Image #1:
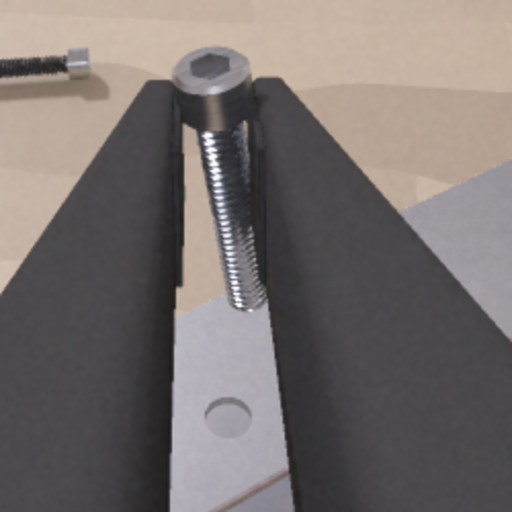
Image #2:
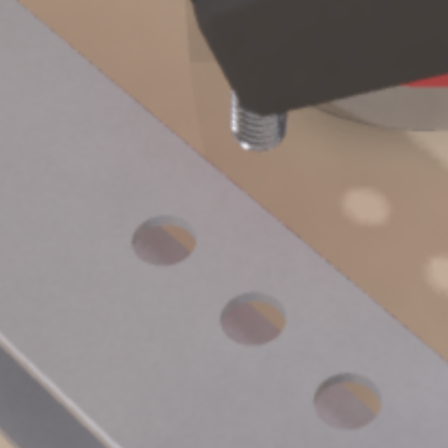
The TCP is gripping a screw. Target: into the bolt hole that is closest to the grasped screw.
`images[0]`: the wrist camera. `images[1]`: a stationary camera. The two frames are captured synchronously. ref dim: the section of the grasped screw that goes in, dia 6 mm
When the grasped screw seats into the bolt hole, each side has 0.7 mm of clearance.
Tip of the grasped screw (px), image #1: [248, 296]
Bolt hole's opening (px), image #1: [228, 417]
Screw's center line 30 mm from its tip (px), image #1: [219, 127]
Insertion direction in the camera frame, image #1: [0.03, 0.85, 0.53]
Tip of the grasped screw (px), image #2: [258, 129]
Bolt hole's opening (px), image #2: [253, 318]
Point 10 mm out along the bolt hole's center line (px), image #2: [250, 265]
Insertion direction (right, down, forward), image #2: [-0.03, 0.66, 0.75]
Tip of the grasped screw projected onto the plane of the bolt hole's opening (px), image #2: [266, 295]
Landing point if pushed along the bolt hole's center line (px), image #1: [247, 428]

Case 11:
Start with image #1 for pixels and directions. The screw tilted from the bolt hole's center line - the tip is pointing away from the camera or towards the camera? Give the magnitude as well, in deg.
Away, 1.5°

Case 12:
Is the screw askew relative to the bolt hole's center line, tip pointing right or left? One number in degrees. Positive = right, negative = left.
6.8

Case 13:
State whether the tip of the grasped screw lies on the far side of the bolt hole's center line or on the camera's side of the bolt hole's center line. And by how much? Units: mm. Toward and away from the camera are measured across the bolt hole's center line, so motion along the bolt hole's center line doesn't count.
Camera's side, 2.0 mm

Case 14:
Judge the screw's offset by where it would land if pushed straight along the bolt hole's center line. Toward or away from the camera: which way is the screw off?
Toward the camera
